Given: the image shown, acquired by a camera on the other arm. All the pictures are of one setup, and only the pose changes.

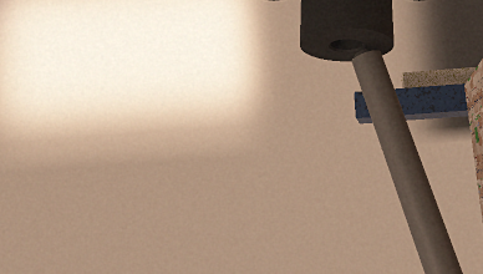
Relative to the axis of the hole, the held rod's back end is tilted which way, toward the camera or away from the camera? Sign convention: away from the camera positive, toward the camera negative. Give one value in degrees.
1
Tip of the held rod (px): [364, 52]
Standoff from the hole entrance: 1.0 mm

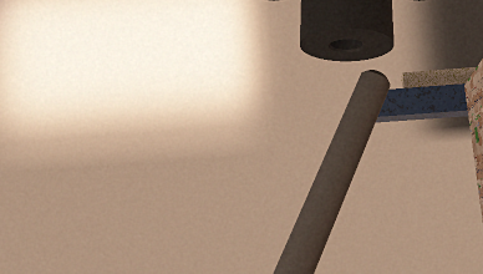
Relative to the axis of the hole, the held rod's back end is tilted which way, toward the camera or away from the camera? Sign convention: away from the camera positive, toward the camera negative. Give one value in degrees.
-7
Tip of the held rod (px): [377, 75]
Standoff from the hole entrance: 5.6 mm

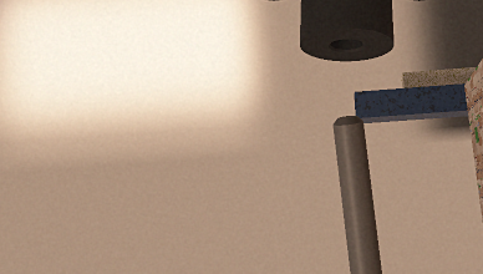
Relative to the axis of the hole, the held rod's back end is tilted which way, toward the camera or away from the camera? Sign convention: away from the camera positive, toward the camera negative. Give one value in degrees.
21
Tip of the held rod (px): [347, 117]
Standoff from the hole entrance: 11.5 mm

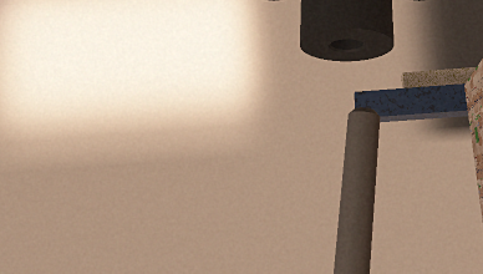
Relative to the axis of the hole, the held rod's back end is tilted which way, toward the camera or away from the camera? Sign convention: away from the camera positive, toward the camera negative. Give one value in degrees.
0
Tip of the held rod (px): [364, 110]
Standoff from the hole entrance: 11.5 mm

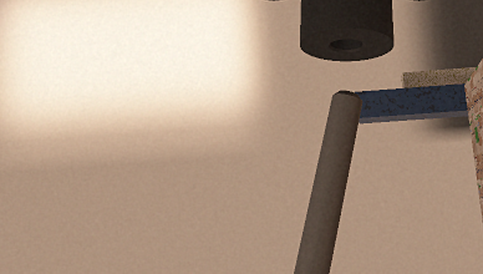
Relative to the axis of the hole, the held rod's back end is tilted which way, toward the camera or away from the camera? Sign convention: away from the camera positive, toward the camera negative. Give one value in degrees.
0
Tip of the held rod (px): [348, 93]
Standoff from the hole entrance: 7.8 mm

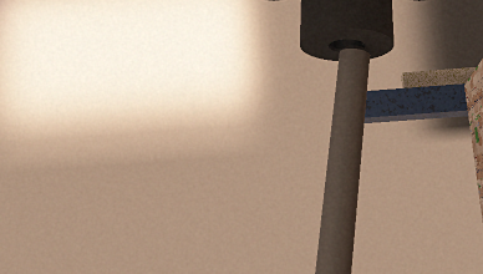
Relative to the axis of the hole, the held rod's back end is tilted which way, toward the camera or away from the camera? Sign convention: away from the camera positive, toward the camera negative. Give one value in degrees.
0
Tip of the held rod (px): [355, 48]
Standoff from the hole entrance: 0.3 mm

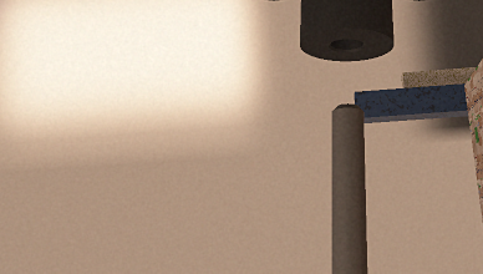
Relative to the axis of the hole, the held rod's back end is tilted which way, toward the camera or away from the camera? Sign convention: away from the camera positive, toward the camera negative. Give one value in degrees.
0
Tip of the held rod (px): [347, 106]
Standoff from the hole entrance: 10.9 mm

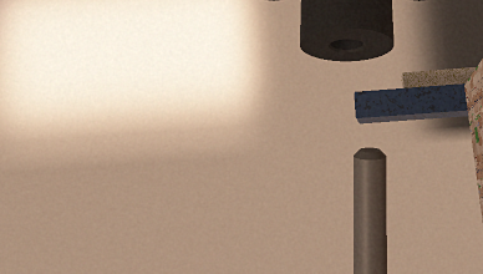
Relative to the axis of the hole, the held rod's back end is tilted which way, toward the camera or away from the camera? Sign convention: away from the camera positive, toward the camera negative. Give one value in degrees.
24
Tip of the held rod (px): [369, 150]
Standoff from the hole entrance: 18.2 mm
